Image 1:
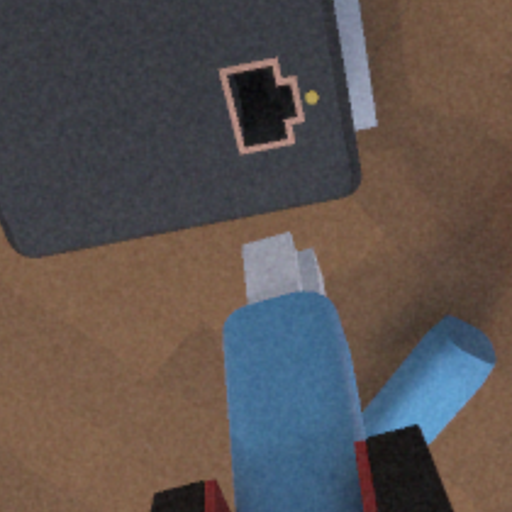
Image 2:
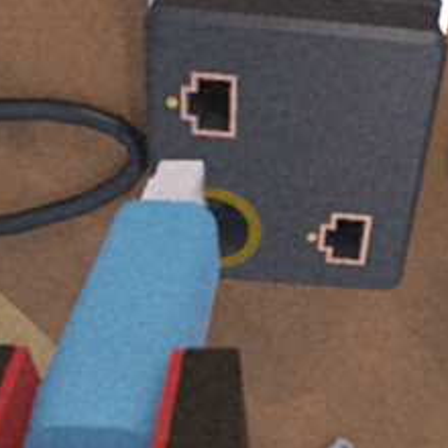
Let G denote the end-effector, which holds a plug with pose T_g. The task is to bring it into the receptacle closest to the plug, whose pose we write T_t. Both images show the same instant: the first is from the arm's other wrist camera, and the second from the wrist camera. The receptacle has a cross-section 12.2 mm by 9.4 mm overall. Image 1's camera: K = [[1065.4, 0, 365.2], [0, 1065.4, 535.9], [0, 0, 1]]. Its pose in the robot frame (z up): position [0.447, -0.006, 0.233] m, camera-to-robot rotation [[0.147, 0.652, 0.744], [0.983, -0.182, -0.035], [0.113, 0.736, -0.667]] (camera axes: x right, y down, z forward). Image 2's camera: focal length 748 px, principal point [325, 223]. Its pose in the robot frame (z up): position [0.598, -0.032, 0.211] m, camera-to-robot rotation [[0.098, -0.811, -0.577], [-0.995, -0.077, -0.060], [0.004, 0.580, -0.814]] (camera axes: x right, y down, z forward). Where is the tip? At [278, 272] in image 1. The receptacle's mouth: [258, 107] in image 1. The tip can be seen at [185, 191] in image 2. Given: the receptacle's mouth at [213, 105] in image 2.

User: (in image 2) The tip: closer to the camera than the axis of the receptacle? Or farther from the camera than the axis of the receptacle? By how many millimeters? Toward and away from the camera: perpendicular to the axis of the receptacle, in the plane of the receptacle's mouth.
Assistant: 4 mm closer
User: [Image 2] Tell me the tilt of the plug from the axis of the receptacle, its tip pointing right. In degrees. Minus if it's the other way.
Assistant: 1
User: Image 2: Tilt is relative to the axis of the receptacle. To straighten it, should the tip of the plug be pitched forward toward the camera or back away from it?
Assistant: The tip should be pitched forward toward the camera.
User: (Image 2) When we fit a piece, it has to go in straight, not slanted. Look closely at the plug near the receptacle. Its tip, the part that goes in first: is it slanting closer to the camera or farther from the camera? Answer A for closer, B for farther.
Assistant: B
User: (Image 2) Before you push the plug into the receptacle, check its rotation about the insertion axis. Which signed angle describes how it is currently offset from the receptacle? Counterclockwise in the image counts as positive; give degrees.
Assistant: +5°
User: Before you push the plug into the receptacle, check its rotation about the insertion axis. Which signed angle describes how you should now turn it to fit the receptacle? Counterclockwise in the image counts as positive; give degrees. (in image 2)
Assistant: -5°
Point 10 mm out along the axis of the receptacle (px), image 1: [261, 138]
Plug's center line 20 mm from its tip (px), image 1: [291, 369]
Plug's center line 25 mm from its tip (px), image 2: [155, 285]
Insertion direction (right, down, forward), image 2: [0.00, -0.58, 0.81]
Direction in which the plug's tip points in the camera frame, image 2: [0.00, -0.55, 0.84]
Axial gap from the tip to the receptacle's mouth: 39 mm
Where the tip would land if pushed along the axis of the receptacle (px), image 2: [213, 87]
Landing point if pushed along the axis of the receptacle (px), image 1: [264, 132]
